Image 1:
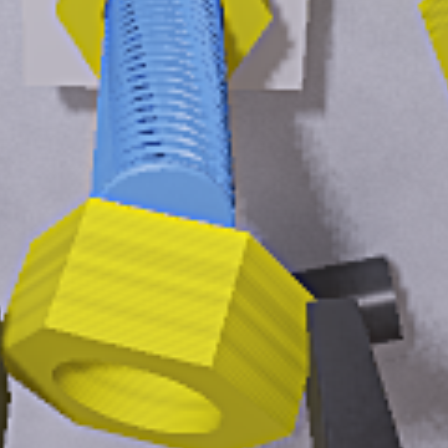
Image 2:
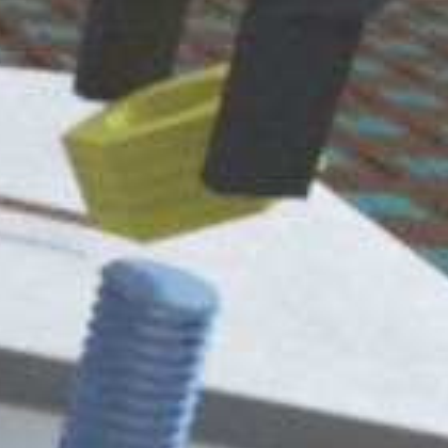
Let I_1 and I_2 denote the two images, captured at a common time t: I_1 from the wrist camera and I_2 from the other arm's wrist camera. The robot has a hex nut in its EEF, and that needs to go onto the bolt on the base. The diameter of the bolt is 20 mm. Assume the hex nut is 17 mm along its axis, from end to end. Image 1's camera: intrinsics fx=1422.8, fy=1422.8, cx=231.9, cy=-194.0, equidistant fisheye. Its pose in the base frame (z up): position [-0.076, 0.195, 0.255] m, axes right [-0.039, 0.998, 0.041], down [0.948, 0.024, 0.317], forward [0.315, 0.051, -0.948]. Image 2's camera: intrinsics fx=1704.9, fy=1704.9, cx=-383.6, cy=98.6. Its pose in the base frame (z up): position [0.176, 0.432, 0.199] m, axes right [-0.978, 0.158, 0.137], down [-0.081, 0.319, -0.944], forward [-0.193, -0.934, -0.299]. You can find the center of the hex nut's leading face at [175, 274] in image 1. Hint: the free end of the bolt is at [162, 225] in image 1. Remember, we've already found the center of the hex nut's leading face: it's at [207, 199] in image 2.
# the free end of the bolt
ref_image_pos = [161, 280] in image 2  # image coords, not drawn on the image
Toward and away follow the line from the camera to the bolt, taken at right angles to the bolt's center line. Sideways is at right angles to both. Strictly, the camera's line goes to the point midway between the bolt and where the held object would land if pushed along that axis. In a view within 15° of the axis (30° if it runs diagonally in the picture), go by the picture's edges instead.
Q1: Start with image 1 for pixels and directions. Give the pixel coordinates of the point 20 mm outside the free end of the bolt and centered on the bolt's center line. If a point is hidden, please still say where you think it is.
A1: [162, 320]
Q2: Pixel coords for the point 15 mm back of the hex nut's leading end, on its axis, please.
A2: [141, 383]
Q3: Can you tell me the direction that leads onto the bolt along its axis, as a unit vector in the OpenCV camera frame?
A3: [-0.04, -0.32, 0.95]
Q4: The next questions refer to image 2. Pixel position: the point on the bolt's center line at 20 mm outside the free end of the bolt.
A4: [191, 166]
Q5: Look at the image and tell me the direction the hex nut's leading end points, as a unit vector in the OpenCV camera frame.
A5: [0.37, 0.92, 0.10]
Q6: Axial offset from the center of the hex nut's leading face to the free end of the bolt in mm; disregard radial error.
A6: 15.0 mm
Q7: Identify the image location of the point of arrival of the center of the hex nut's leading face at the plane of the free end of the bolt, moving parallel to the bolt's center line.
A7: [184, 285]
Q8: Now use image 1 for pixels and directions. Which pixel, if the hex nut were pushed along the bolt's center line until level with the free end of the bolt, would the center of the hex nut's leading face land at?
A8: [174, 205]
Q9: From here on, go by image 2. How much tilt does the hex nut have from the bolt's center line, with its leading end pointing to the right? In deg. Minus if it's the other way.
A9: 32
